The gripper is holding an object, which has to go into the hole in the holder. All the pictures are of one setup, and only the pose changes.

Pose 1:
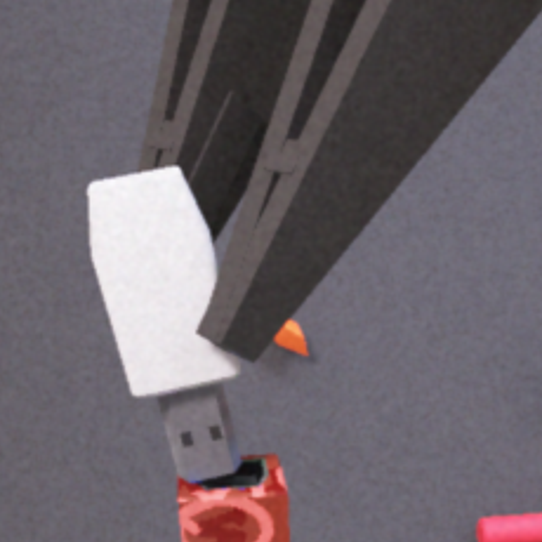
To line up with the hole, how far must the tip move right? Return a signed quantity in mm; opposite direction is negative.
2.5

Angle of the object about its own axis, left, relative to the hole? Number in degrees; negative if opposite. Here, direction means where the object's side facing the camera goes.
-2.1
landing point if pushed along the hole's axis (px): [210, 475]

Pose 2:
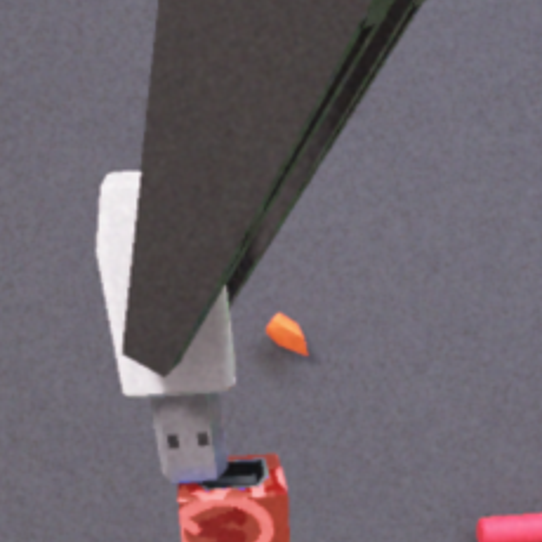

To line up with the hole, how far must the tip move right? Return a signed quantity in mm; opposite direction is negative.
4.3

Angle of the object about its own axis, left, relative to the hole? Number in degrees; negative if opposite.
3.2
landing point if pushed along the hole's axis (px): [195, 476]

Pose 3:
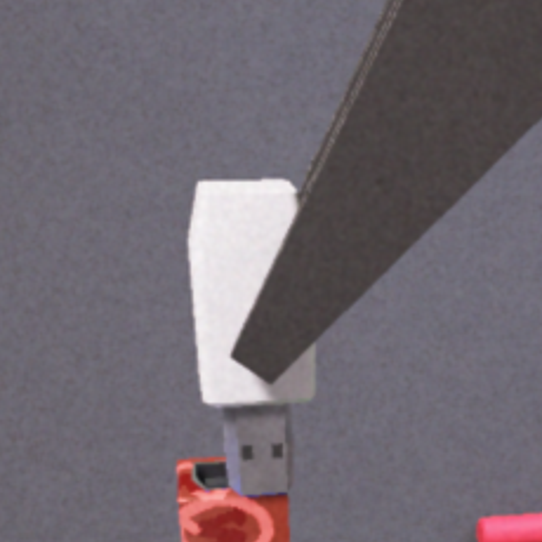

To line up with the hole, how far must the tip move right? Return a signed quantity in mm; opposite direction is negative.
-3.8

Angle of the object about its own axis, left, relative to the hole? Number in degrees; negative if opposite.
-0.6

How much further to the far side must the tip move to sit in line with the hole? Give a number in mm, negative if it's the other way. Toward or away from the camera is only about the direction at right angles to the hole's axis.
3.5
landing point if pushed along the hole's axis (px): [261, 484]
